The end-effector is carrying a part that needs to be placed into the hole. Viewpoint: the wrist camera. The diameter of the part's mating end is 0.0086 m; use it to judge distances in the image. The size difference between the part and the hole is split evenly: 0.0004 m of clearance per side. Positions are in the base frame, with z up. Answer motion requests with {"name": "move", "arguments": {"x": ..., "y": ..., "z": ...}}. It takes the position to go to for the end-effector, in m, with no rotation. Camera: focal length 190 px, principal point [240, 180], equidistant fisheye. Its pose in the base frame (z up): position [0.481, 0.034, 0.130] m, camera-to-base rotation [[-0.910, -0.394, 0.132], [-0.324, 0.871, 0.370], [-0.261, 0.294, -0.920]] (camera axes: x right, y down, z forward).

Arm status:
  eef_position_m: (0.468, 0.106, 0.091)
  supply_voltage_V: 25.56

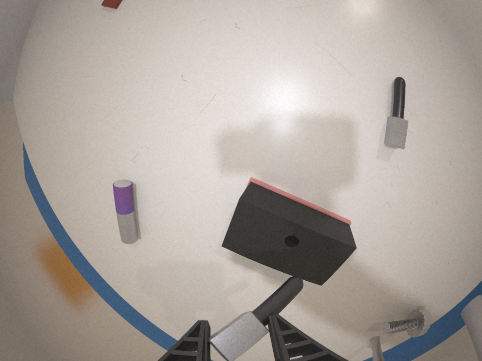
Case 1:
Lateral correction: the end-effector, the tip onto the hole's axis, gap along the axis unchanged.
{"name": "move", "arguments": {"x": 0.472, "y": 0.112, "z": 0.091}}
